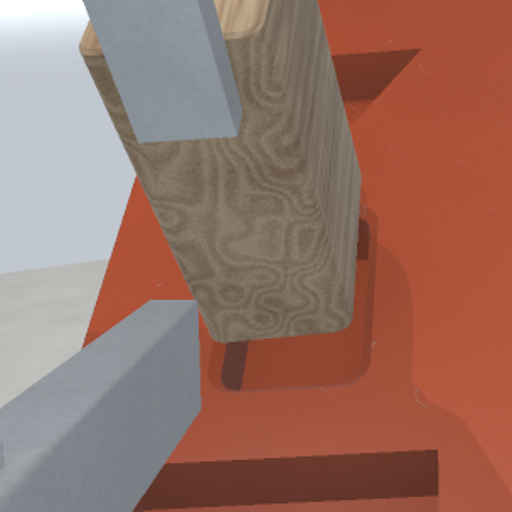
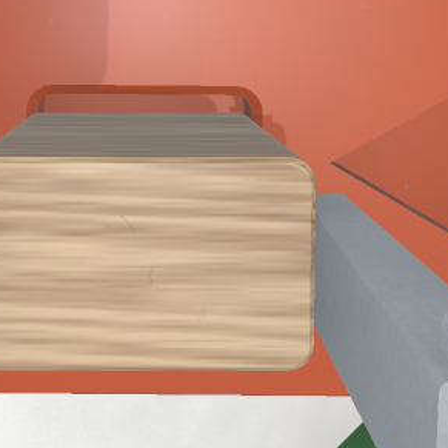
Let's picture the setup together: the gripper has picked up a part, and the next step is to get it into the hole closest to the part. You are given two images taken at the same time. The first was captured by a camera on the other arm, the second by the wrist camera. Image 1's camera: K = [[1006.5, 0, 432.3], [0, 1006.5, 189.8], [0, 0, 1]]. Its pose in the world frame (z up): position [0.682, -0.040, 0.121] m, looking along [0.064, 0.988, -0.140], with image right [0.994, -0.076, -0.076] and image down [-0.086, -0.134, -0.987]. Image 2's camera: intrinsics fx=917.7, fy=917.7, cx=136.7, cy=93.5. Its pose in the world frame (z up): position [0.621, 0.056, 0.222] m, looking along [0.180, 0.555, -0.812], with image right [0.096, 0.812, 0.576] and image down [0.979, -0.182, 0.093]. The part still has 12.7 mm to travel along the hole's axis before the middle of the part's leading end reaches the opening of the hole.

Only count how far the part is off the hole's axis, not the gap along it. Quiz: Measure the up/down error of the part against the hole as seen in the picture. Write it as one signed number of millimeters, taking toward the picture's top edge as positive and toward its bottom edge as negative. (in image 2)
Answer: -1 mm
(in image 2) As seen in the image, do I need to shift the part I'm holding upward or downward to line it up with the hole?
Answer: upward
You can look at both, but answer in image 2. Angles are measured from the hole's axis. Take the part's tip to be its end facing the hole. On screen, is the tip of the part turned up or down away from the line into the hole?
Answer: down
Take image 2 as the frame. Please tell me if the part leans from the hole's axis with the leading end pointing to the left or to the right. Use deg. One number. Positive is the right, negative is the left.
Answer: 0
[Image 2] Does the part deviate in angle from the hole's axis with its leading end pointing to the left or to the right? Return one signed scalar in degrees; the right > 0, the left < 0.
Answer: 0
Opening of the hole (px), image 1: [298, 291]
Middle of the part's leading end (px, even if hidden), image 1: [291, 250]
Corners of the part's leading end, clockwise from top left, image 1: [242, 183], [359, 171], [349, 330], [212, 343]
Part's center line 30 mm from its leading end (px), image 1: [249, 129]
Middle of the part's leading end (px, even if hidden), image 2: [138, 180]
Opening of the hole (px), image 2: [143, 161]
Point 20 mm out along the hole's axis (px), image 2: [144, 181]
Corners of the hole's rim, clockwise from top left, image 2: [36, 94], [253, 96], [250, 227], [36, 225]
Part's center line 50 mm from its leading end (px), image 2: [137, 241]
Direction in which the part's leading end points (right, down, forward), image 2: [0.00, -0.07, 1.00]
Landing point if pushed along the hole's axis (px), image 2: [138, 167]
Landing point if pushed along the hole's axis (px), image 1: [303, 295]
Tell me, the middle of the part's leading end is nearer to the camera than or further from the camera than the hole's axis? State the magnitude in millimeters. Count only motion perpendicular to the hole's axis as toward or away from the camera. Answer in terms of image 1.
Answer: Nearer, 1 mm
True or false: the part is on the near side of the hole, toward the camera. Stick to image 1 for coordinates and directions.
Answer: True
